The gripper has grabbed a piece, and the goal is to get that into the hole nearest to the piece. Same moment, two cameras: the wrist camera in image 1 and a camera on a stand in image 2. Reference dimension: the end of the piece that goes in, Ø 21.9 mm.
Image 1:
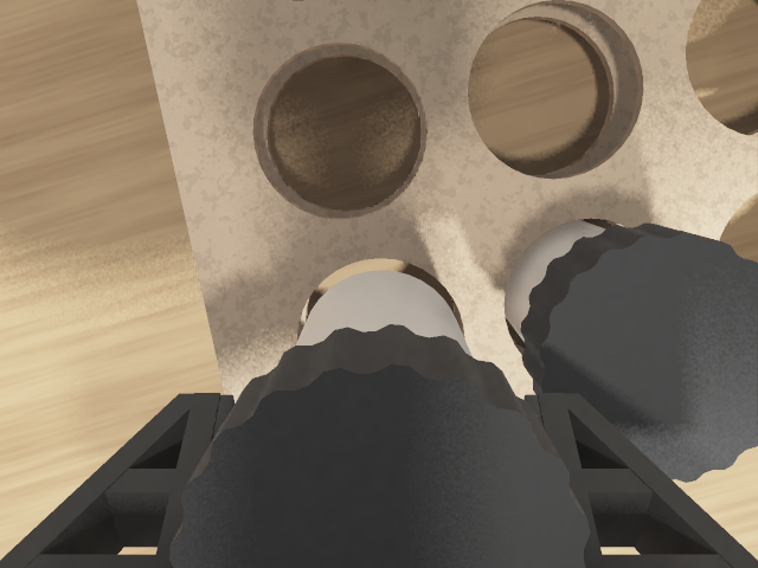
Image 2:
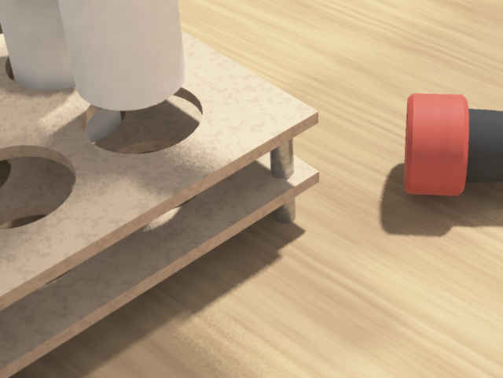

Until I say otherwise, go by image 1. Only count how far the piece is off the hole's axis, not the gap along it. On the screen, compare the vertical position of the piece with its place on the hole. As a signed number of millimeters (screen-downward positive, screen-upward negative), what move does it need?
+1.1 mm
